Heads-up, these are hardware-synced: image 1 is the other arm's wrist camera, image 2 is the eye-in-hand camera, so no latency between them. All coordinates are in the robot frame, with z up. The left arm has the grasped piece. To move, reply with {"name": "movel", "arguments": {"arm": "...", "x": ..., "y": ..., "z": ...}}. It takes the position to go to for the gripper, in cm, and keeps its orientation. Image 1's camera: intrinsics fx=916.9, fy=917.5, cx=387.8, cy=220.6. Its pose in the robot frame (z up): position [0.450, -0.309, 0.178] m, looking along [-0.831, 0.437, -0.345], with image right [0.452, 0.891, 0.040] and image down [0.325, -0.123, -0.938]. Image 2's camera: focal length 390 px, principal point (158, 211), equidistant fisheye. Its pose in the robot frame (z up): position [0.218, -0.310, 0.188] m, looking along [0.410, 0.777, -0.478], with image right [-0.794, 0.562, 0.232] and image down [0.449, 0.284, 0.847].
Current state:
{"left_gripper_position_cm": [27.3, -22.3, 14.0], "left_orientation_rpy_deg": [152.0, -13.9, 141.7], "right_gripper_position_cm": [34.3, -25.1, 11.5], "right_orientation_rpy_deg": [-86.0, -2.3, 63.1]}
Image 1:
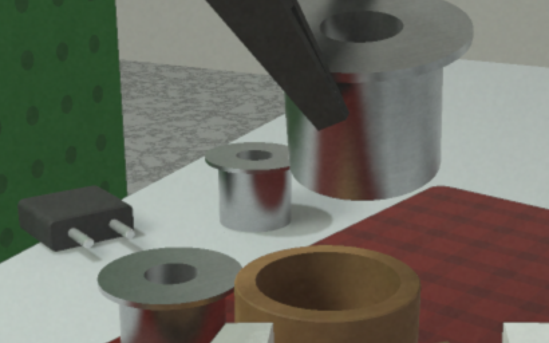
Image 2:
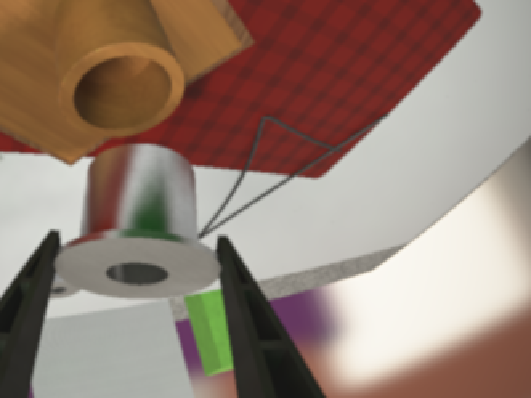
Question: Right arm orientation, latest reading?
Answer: [-86.0, -2.3, 63.1]

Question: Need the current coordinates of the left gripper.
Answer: [27.3, -22.3, 14.0]

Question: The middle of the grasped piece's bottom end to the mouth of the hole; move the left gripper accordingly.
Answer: {"name": "movel", "arguments": {"arm": "left", "x": 26.8, "y": -22.9, "z": 10.9}}

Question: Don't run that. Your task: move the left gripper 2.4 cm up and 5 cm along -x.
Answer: {"name": "movel", "arguments": {"arm": "left", "x": 22.3, "y": -22.3, "z": 16.4}}
